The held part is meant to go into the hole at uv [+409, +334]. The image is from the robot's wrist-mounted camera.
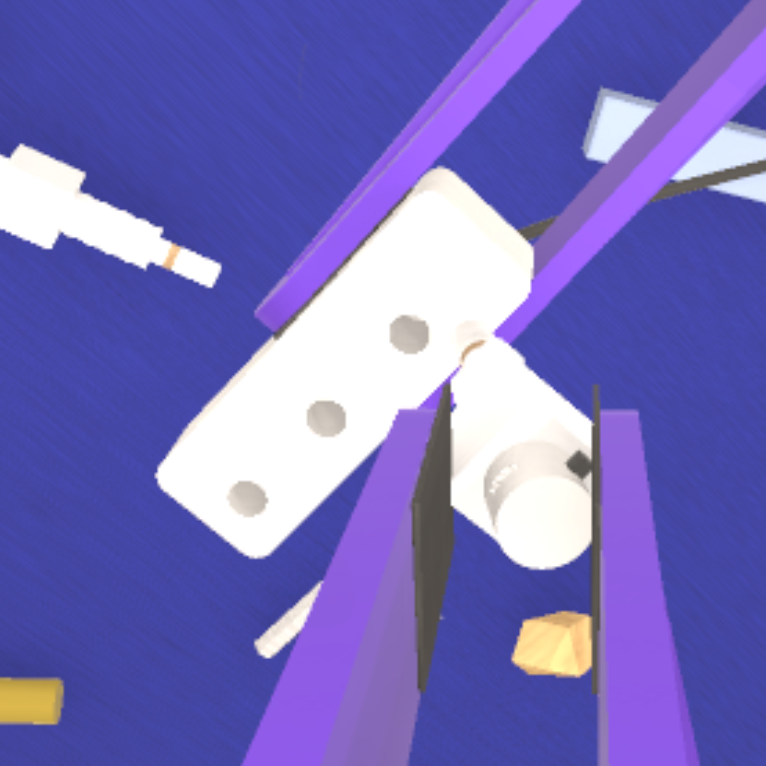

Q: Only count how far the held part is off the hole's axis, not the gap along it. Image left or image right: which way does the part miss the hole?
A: Image right
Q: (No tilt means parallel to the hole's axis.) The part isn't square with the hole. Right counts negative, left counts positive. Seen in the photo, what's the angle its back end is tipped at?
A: -11°
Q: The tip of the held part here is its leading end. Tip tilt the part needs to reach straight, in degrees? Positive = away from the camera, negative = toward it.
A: -4°
